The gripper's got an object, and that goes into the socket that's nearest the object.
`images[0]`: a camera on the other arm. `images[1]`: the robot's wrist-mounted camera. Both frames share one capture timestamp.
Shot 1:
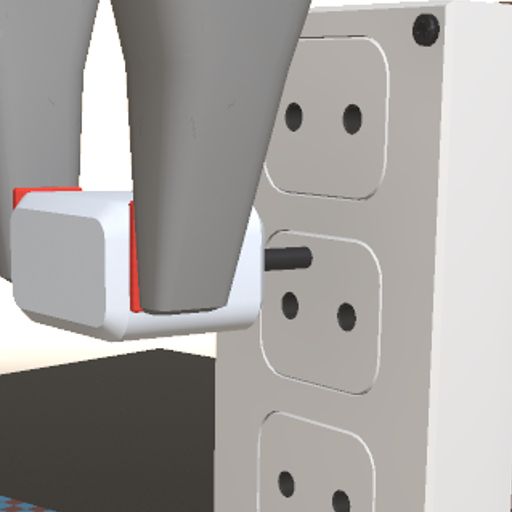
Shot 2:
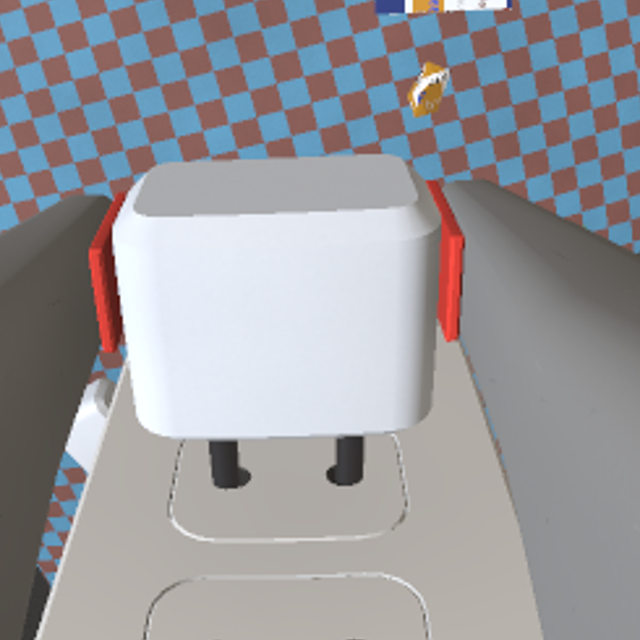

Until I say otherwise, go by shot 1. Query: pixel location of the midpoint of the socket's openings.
[317, 311]

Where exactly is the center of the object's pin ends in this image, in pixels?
[278, 253]

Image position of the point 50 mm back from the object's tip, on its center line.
[59, 265]

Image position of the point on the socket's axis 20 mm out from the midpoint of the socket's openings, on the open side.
[240, 318]

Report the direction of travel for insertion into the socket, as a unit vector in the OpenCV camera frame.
[0.76, -0.11, 0.64]

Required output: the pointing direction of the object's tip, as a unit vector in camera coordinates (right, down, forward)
[0.76, -0.11, 0.64]

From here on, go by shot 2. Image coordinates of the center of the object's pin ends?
[287, 481]

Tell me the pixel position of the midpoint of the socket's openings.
[288, 476]

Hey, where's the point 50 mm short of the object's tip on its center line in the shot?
[275, 188]

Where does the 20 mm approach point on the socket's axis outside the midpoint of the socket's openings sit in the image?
[285, 387]

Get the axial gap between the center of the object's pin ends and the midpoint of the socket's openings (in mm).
11 mm

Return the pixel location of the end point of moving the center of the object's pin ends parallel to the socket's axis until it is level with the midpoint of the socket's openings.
[289, 526]

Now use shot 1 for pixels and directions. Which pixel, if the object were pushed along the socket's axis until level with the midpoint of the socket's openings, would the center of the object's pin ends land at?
[318, 251]

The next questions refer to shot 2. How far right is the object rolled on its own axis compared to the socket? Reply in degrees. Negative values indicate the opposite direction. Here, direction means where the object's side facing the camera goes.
0

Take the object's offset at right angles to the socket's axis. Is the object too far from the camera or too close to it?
Too close to the camera, by 13 mm.

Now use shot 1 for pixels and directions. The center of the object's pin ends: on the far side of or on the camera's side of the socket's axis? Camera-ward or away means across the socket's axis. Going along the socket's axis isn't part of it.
camera's side

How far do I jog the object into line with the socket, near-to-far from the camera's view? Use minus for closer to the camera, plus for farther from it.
+2 mm
